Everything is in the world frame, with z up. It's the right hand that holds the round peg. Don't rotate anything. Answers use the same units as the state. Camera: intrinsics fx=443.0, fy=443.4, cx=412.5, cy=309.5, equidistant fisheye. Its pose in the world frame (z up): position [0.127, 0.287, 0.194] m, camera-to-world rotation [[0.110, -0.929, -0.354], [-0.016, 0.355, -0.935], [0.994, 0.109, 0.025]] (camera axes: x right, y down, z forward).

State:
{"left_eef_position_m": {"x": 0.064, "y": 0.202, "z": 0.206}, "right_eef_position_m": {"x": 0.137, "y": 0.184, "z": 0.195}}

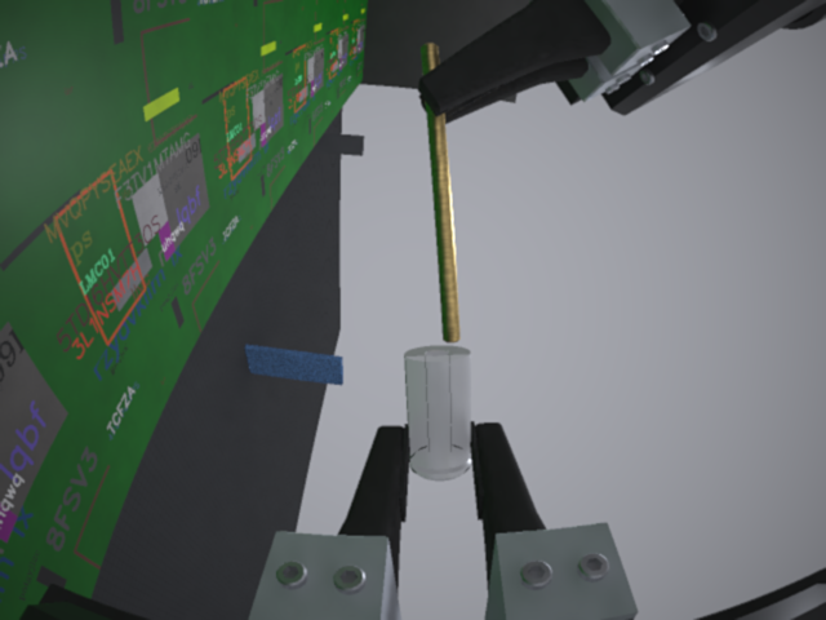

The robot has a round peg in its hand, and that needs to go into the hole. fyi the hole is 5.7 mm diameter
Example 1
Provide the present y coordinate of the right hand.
0.184 m
